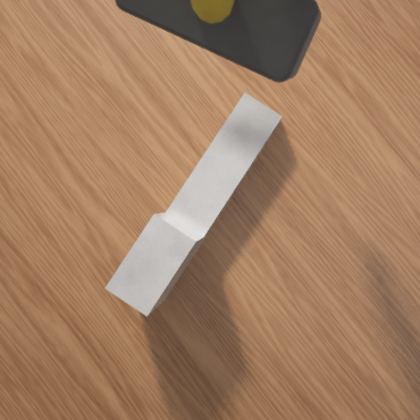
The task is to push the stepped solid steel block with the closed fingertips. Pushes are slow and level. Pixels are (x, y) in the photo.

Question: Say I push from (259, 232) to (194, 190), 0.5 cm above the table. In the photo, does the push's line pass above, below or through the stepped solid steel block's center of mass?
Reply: Above it

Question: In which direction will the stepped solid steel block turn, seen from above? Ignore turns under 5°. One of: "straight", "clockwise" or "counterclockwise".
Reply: counterclockwise
